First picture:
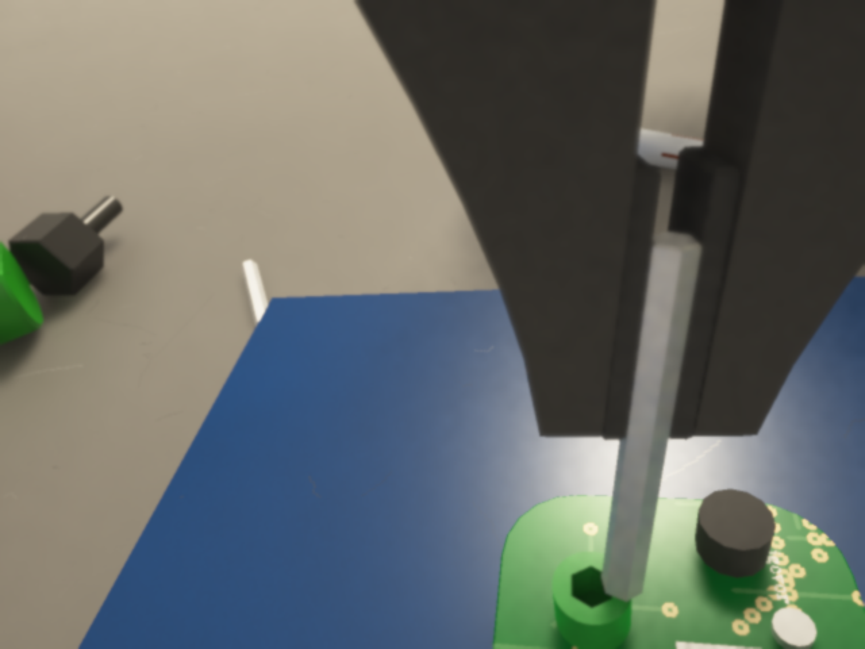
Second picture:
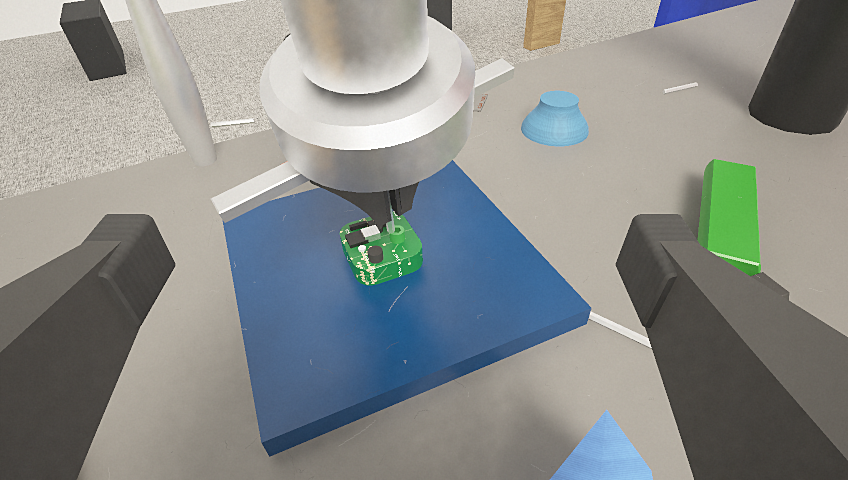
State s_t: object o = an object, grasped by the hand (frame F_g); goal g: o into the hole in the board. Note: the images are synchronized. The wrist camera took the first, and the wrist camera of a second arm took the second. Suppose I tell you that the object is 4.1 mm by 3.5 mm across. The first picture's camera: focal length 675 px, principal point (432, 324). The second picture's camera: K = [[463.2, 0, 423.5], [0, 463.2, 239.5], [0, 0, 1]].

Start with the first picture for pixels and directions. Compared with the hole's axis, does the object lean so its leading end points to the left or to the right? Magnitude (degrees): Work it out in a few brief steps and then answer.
Leading end at (621, 586)
30 mm back along its center line: (662, 311)
If it were straight, that would be at (624, 365)
The difference has a component of 44.2 px to the right
At about 14.0 px/mm, that's 44.2 / 14.0 = 3.2 mm
Its back end leans asin(3.2 / 30) = 6° that way, so its leading end points to the left
Final answer: 6° left

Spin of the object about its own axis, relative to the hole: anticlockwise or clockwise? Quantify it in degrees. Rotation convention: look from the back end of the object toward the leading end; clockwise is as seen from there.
10° anticlockwise

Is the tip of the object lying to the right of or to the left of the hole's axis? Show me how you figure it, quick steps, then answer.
Leading end at (621, 586), hole at (591, 586)
Gap along the axis ≈ 0.6 mm
Pushed straight in, it lands at (621, 589)
Its miss has a component of 29.8 px to the right
Scale that way ≈ 10.4 px/mm
Offset = 29.8 / 10.4 = 2.9 mm
Final answer: Right

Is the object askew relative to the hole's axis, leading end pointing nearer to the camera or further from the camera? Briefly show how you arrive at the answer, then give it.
Leading end at (621, 586)
30 mm back along its center line: (662, 311)
If it were straight, that would be at (624, 365)
The difference has a component of 64.4 px further from the camera
At about 8.84 px/mm, that's 64.4 / 8.84 = 7.3 mm
Its back end leans asin(7.3 / 30) = 14° that way, so its leading end points nearer to the camera
Final answer: Nearer

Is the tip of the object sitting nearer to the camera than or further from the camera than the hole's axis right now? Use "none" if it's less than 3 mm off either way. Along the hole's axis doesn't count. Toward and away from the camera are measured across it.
none

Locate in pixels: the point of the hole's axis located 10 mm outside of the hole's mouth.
(589, 528)

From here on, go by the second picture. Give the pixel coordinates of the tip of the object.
(391, 230)

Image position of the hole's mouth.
(396, 230)

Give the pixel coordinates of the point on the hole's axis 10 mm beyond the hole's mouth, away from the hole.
(395, 214)

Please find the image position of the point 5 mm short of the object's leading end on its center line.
(390, 225)

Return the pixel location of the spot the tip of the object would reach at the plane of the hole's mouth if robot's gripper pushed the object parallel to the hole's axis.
(391, 231)

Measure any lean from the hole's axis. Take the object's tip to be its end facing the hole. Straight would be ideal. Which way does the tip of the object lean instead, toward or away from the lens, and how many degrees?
Away from the lens, 15°

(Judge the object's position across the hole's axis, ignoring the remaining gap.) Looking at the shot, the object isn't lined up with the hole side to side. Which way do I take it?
Right

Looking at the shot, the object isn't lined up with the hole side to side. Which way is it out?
Left
